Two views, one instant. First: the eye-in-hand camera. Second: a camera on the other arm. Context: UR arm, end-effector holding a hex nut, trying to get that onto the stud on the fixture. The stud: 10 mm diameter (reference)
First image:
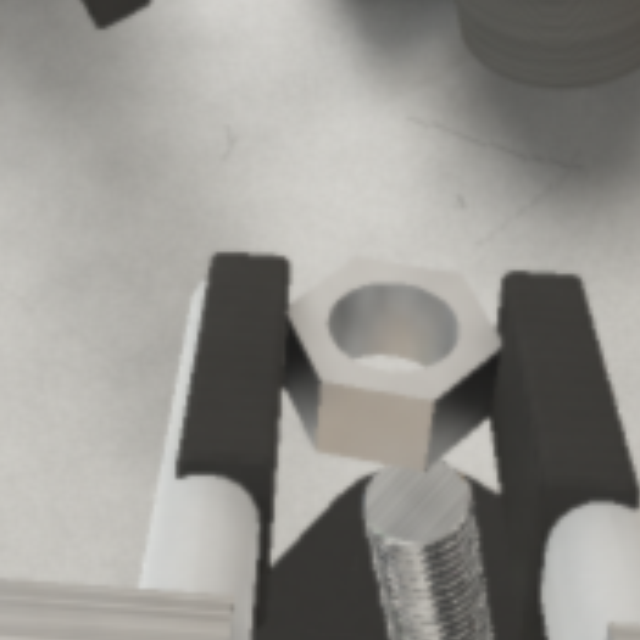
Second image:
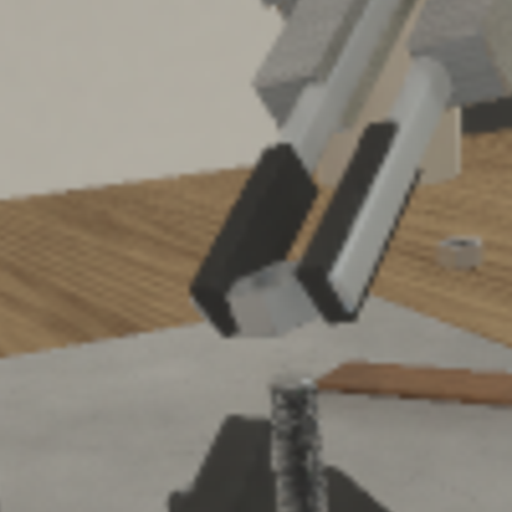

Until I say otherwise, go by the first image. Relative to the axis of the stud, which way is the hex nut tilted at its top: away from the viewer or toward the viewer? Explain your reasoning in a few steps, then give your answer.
If it were straight, the hex nut would be seen about 36° from end-on
It's seen about 46° from end-on
Its top leans 46 - 36 = 10° away from the viewer, so its leading end points toward the viewer
So: Away
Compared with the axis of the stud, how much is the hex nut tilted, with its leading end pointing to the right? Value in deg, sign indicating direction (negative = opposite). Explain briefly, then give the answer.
Leading end at (385, 399)
10 mm back along its center line: (395, 312)
If it were straight, that would be at (372, 329)
The difference has a component of 25.5 px to the right
At about 12.16 px/mm, that's 25.5 / 12.16 = 2.1 mm
Its top leans asin(2.1 / 10) = 12° that way, so its leading end points to the left
So: -12
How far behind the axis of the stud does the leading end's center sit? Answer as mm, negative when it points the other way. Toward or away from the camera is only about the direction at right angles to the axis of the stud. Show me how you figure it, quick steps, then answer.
The first image: leading end at (385, 399), stud at (416, 498)
The second image: leading end at (287, 319), stud at (292, 377)
Let g be the gap along the axis, d the offset away from the first image's camera, and s the offset to the right in the first image
s ≈ -1.1 mm
In the first image it looks 8.9 mm out along the axis: 0.55 g + 0.84 d = 8.9
In the second image it looks 11.0 mm out along the axis: 0.96 g - 0.26 d + 0.12 s = 11.0
Solving: g = 12.3 mm, d = 2.6 mm
So: 2.6
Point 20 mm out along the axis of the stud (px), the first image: (392, 367)
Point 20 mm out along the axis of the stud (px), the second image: (283, 275)
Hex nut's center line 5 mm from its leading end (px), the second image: (278, 294)
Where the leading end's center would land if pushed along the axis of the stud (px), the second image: (292, 382)
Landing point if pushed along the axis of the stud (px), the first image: (400, 477)
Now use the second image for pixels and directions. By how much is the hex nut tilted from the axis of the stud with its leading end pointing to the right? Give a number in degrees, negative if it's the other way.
15
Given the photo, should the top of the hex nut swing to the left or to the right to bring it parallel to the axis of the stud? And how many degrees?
Right, 15 degrees
